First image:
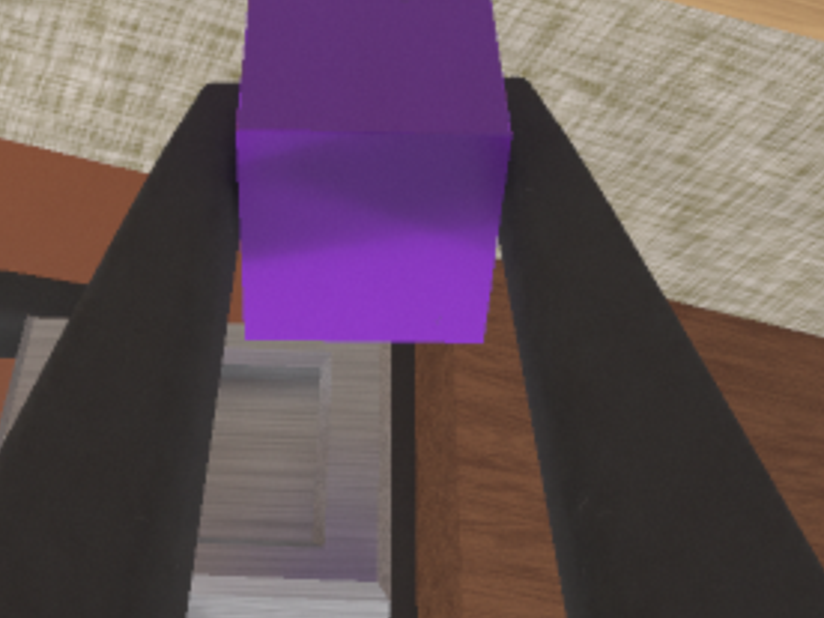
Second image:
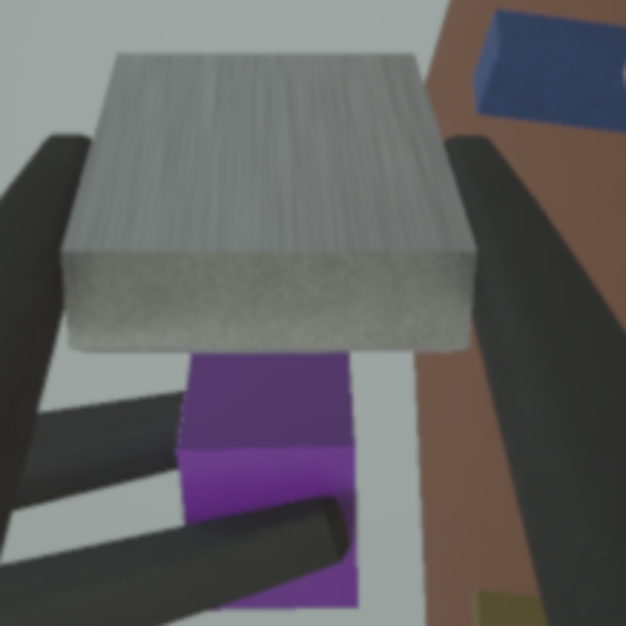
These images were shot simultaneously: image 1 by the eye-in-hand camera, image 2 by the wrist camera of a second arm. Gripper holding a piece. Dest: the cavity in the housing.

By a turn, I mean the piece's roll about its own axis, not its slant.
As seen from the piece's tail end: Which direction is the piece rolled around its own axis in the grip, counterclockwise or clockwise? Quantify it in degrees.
Counterclockwise, 0.1 deg
